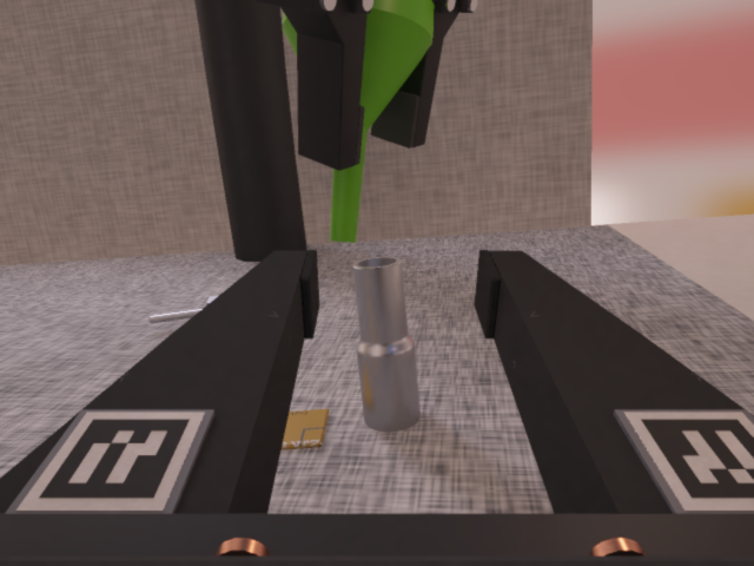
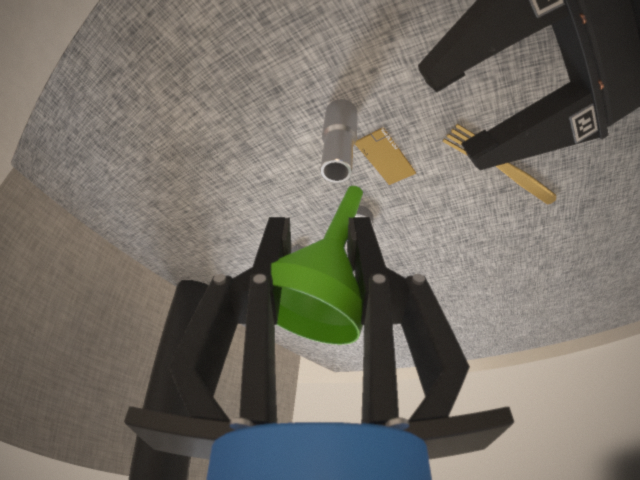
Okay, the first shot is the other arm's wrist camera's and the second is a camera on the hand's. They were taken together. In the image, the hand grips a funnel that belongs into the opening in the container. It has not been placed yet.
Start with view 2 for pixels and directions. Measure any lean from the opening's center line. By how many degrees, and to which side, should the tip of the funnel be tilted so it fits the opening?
14° to the left
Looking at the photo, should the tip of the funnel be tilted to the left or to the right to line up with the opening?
To the left.
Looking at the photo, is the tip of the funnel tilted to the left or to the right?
To the right.
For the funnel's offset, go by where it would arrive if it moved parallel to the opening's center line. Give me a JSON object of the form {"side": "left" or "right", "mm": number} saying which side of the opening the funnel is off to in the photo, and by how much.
{"side": "right", "mm": 11}
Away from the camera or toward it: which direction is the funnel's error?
Away from the camera.
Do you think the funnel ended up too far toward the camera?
No
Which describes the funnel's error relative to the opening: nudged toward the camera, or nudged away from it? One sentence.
It's nudged away from the camera.
